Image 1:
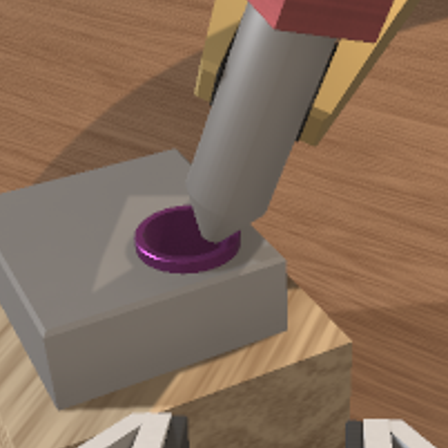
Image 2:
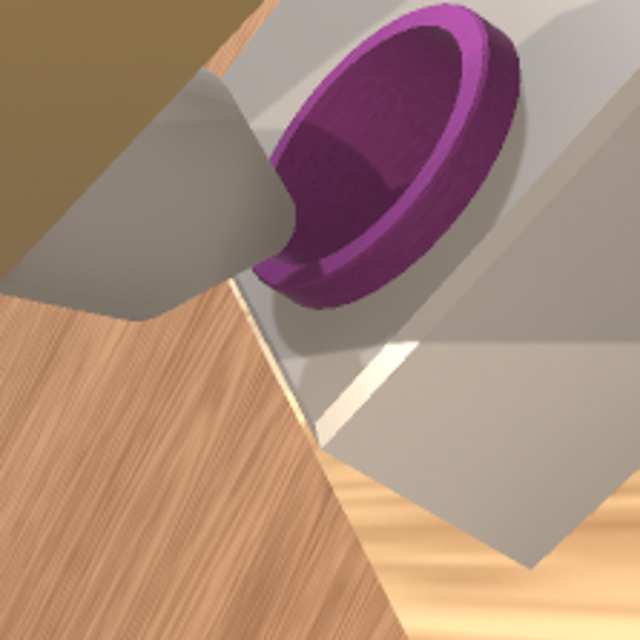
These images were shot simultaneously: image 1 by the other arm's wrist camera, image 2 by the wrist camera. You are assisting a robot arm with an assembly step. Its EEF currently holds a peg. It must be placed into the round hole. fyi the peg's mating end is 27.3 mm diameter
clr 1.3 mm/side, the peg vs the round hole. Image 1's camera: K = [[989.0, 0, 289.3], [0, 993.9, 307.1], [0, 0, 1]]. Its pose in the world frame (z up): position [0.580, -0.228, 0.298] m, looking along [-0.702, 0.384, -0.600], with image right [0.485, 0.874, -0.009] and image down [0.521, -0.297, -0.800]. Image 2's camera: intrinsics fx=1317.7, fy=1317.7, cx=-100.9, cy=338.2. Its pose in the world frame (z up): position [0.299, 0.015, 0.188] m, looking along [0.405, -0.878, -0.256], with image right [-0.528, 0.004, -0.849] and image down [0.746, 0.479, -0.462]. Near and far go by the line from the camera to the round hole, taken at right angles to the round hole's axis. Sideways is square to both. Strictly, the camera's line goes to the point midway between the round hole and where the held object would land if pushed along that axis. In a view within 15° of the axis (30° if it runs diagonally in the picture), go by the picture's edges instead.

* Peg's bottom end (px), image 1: (211, 235)
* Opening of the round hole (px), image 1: (187, 231)
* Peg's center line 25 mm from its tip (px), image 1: (235, 172)
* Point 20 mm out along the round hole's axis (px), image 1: (183, 179)
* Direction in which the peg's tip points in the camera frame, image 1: [-0.34, 0.76, 0.56]
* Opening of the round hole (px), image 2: (354, 145)
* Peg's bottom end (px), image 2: (271, 224)
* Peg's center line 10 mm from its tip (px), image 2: (201, 205)
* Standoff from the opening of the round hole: 3.5 mm
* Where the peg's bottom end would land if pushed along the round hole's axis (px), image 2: (296, 239)
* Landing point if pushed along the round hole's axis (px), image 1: (212, 244)
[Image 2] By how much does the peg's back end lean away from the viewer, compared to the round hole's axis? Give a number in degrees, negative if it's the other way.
-17
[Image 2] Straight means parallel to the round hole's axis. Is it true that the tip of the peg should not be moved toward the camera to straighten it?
No
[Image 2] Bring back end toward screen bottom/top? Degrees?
Toward screen top, 12°
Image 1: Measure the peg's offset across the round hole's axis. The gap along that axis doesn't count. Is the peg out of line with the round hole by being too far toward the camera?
Yes
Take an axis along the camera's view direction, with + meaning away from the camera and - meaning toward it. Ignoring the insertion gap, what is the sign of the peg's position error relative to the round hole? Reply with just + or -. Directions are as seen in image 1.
-
